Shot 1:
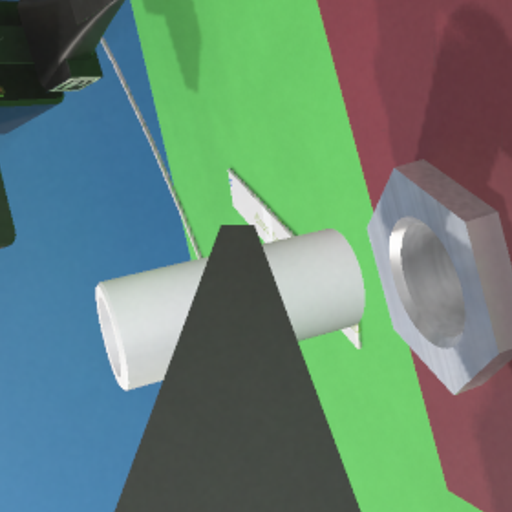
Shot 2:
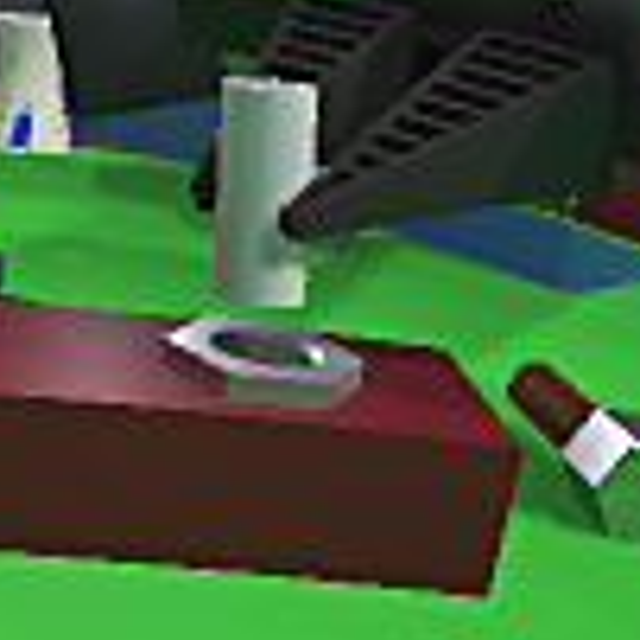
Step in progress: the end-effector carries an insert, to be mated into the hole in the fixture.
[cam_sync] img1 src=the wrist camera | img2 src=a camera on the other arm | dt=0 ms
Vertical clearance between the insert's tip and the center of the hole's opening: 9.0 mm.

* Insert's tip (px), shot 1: (338, 277)
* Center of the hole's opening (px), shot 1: (424, 282)
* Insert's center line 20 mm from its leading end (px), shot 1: (194, 314)
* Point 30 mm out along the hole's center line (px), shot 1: (201, 357)
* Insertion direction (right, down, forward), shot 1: [0.93, -0.28, 0.23]
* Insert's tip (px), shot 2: (258, 297)
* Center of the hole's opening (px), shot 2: (266, 347)
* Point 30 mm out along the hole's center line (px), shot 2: (294, 149)
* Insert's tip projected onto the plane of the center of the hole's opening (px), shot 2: (249, 356)
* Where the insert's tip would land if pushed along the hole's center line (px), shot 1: (399, 257)

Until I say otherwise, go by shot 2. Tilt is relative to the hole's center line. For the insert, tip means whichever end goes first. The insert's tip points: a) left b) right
b

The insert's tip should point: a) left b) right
a

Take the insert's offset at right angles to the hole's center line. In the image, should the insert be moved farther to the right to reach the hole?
Yes

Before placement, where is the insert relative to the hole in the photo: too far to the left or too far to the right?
It's too far to the left.

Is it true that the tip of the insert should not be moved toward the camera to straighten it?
Yes

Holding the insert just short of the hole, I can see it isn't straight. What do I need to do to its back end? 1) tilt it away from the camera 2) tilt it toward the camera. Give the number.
2

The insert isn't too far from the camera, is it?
No, it isn't.

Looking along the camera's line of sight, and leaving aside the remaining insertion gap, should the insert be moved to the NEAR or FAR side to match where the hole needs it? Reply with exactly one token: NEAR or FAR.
FAR

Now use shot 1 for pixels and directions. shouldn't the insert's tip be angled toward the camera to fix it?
yes
